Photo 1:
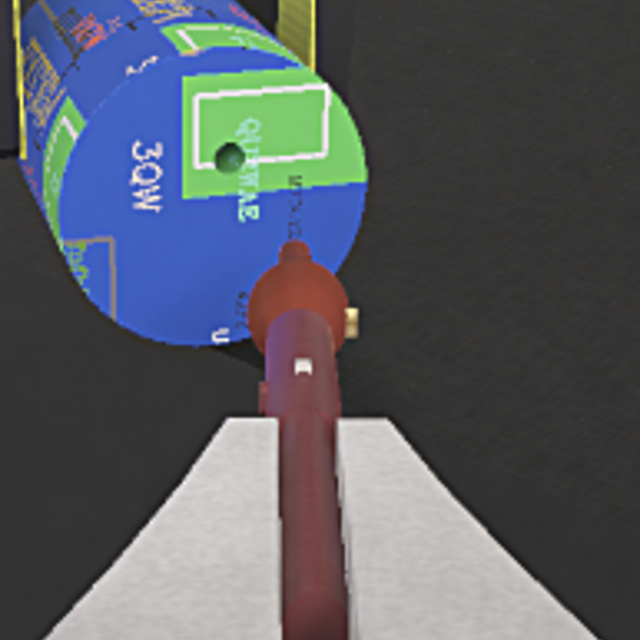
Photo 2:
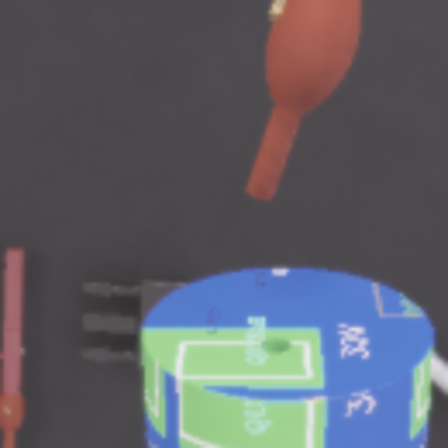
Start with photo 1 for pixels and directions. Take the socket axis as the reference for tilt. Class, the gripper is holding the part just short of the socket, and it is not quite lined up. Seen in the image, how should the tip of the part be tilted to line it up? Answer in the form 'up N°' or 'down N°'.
up 7°

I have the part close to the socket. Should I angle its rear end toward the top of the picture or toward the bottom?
Bottom

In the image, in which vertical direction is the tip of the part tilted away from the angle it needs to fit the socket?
Down

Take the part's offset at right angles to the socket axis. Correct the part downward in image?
No

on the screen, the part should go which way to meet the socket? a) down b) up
b

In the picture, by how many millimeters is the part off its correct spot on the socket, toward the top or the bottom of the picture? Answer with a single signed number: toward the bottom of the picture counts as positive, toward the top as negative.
+5 mm

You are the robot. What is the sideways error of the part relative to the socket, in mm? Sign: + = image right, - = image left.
+2 mm

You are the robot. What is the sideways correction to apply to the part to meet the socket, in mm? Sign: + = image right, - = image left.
-2 mm

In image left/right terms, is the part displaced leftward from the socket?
No

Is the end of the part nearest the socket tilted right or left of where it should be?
right

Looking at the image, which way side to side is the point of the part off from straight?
Right
